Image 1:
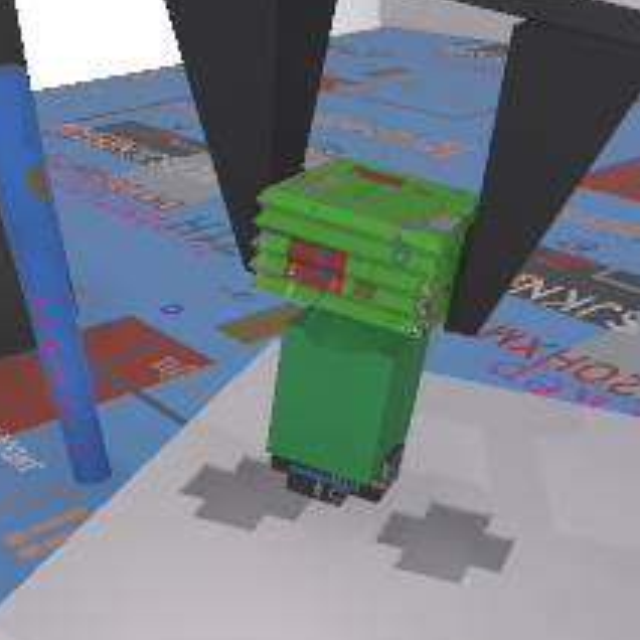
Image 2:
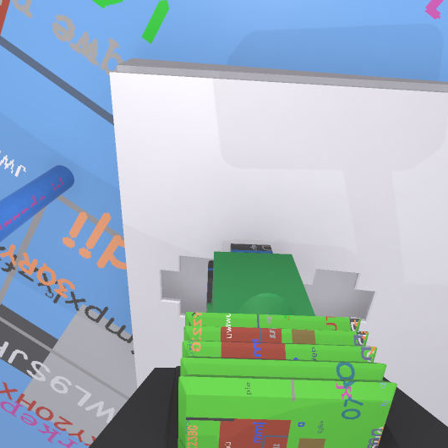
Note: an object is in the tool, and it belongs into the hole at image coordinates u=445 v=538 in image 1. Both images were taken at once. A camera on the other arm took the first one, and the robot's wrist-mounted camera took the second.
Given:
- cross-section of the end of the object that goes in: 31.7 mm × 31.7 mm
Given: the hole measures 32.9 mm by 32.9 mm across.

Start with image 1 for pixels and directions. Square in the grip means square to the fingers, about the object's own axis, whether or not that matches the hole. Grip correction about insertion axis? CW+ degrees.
-2°
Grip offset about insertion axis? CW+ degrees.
+2°
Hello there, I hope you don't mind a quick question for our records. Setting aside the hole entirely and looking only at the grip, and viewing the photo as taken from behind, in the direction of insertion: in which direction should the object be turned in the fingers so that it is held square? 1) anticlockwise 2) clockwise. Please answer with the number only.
1
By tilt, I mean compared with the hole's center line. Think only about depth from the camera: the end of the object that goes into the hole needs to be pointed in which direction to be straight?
Away from the camera
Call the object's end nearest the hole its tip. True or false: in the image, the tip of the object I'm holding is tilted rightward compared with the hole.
False
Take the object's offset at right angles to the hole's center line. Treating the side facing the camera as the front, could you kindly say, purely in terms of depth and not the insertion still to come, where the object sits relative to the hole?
Behind it
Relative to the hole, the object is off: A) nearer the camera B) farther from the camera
B
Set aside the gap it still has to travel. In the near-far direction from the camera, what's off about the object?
It's too far from the camera.
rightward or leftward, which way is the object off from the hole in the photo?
leftward
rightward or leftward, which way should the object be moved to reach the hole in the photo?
rightward
